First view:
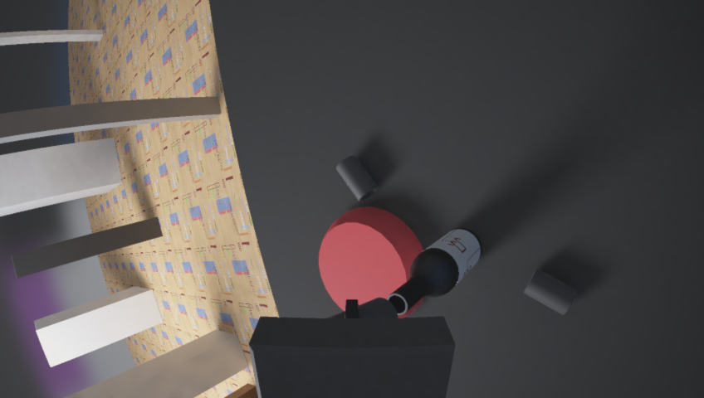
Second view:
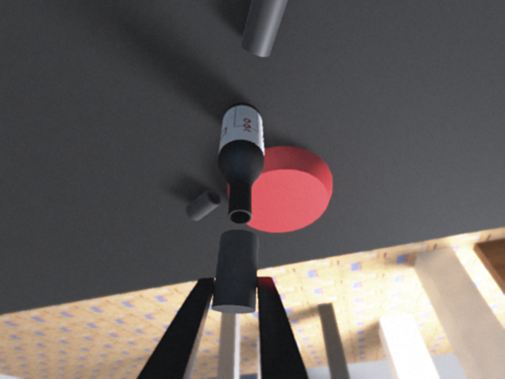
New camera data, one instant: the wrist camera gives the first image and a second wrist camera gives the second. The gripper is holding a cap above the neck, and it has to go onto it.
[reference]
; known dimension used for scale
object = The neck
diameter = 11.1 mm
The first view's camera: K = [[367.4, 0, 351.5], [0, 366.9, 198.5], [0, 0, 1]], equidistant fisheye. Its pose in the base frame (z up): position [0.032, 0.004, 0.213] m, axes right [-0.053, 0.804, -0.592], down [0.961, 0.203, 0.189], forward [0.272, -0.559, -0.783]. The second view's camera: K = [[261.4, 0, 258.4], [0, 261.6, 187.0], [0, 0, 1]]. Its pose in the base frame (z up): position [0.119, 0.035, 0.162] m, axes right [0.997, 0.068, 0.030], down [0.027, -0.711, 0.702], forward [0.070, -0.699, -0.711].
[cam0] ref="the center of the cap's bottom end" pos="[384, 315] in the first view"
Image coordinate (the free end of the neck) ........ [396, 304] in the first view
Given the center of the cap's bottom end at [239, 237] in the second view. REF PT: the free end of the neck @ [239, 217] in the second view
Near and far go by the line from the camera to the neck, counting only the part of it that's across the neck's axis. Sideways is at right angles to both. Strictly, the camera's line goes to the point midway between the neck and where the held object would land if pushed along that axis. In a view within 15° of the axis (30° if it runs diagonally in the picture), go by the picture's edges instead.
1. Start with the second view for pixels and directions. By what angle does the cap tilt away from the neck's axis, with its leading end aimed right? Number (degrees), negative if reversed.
+3

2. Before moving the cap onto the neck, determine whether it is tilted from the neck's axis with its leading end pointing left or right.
right

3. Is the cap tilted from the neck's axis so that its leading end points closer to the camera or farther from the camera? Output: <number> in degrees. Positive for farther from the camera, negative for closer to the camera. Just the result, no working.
-10

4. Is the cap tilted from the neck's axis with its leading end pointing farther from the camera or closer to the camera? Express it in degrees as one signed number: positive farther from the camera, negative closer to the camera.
-10
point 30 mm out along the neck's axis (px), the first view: [357, 335]
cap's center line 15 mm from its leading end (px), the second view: [236, 272]
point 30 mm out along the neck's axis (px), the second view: [238, 280]
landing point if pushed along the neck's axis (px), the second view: [240, 217]
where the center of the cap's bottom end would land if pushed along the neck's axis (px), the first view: [397, 304]

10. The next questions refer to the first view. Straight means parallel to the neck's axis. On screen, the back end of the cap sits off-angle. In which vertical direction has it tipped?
Up

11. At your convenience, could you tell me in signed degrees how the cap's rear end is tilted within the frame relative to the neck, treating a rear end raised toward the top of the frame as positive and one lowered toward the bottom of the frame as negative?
+10°
